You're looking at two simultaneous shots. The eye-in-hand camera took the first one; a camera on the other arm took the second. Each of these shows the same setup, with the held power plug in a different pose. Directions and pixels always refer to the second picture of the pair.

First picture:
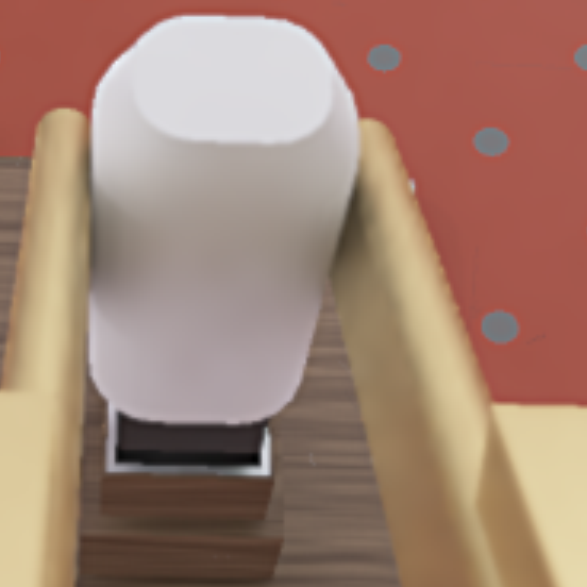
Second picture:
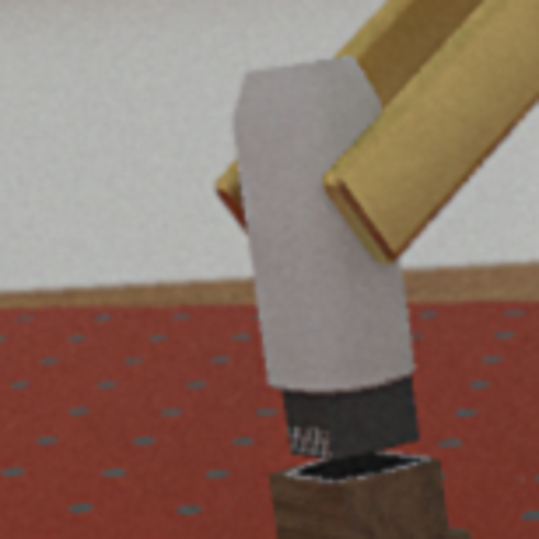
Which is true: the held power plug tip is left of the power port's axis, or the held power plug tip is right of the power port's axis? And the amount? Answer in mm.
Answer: 0.0 mm

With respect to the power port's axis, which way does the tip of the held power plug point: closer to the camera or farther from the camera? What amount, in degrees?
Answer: 0°

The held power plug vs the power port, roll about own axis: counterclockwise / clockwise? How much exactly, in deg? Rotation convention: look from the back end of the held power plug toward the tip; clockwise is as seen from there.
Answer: 0°

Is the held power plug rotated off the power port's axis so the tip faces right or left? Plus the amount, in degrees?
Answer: 0°

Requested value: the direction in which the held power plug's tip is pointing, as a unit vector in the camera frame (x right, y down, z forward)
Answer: [0.15, 0.97, 0.19]

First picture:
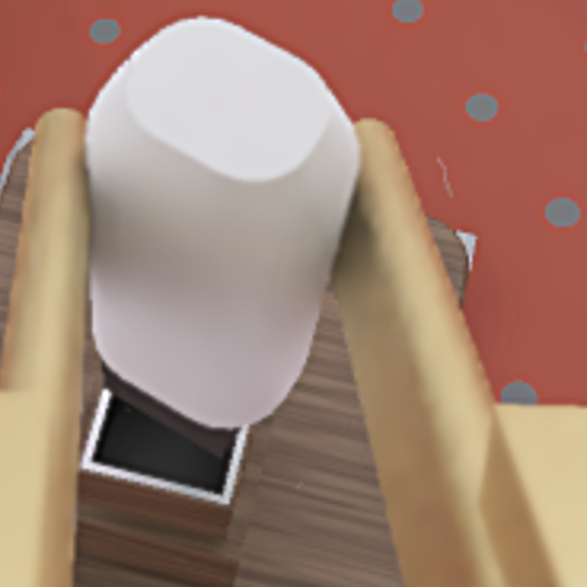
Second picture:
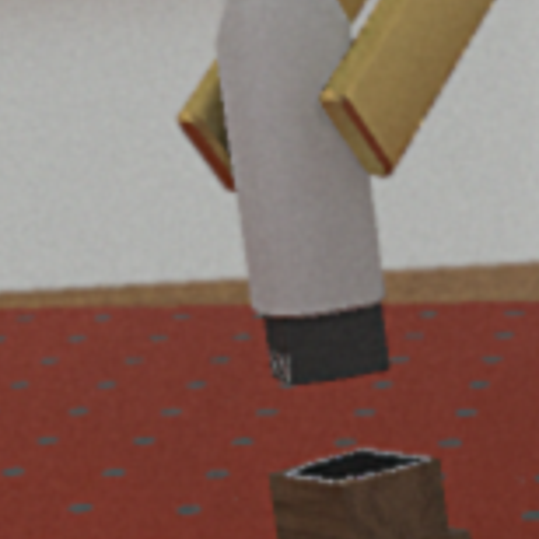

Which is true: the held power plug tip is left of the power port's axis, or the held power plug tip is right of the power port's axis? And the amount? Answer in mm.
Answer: 1.7 mm left

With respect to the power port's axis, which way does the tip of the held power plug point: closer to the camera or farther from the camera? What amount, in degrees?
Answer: 0°

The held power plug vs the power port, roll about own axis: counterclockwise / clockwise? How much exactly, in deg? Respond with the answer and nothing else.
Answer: 18° clockwise

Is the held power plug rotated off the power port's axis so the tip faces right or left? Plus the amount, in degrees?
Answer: 0°

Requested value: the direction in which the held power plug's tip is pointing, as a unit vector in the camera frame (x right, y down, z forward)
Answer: [0.15, 0.97, 0.19]

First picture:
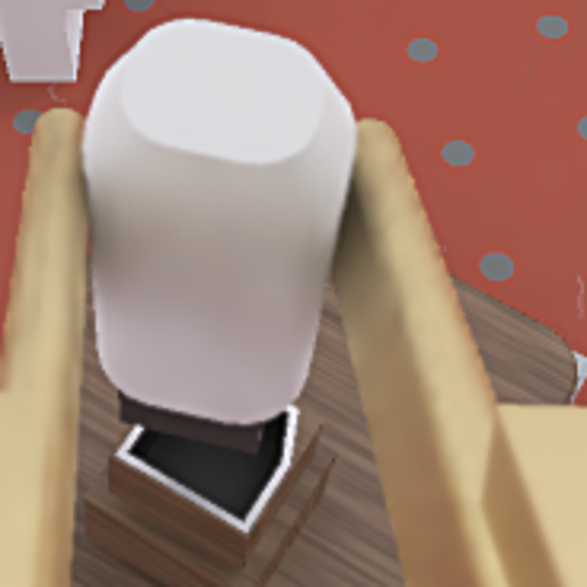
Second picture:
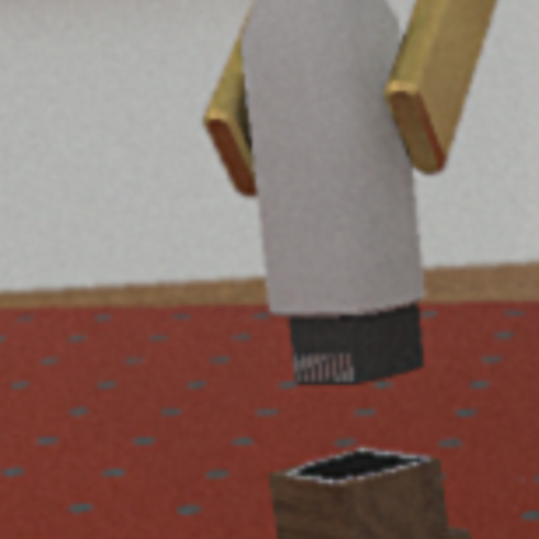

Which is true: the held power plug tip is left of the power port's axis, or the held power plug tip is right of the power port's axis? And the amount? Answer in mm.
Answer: 1.7 mm right

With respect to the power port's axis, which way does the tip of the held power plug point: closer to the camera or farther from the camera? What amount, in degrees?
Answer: 1° closer

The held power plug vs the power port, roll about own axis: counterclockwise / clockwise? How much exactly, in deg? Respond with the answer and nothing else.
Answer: 18° counterclockwise

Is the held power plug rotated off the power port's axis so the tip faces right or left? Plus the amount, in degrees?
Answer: 2° left

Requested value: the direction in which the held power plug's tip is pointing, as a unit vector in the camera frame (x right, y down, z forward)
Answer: [0.12, 0.98, 0.18]
